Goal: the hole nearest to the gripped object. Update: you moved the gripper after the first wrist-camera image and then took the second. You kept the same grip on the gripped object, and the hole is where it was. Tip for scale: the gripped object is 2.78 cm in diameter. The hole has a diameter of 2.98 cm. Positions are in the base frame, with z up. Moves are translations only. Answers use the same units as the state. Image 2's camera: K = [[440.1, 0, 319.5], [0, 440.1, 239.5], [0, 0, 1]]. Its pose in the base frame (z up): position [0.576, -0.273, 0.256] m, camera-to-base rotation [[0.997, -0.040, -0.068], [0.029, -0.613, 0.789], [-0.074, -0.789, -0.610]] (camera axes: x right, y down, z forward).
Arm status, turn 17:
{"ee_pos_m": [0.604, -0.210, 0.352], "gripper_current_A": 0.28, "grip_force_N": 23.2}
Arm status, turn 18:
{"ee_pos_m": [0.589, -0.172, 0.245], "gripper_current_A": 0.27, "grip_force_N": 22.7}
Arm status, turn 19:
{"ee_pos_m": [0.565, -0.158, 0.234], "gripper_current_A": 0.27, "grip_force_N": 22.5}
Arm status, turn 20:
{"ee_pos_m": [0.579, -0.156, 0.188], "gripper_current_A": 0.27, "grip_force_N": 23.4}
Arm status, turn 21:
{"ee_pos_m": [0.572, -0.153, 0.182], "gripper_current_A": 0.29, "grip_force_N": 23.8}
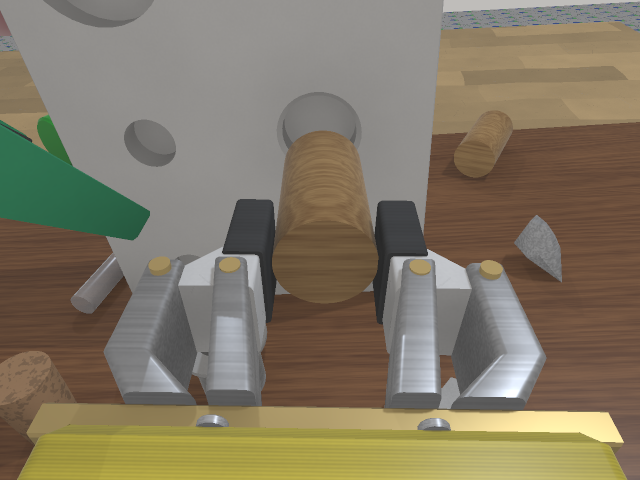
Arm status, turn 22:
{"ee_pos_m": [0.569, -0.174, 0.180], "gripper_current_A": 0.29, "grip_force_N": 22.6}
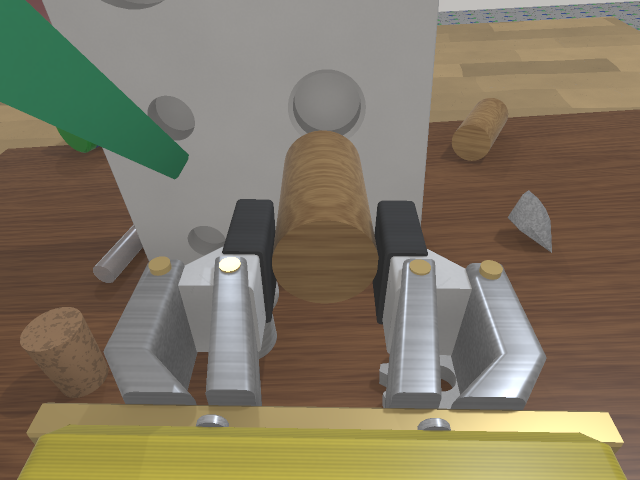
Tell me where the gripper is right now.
[0.569, -0.174, 0.180]

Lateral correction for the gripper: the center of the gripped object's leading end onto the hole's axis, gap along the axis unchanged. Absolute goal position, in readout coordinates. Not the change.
[0.570, -0.174, 0.185]

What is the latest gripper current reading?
0.29 A

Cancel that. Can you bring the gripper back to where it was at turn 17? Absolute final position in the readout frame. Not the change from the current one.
[0.604, -0.210, 0.352]
